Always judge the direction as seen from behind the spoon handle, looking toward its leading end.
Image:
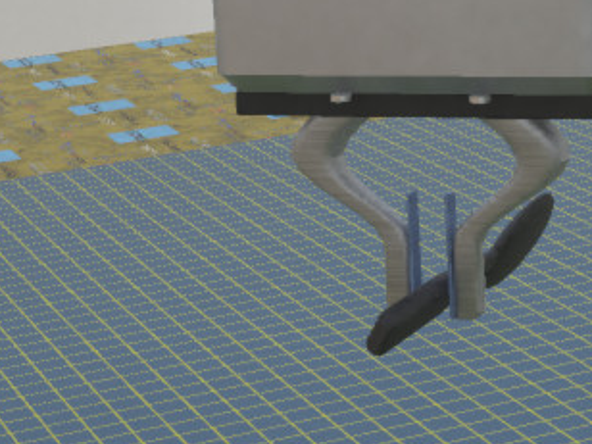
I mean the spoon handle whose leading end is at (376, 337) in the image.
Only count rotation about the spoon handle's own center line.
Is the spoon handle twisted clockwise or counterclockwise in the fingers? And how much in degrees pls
Counterclockwise, 31°
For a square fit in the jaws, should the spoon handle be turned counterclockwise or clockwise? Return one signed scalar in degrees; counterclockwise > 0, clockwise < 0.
-31
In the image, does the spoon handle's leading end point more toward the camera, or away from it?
Toward
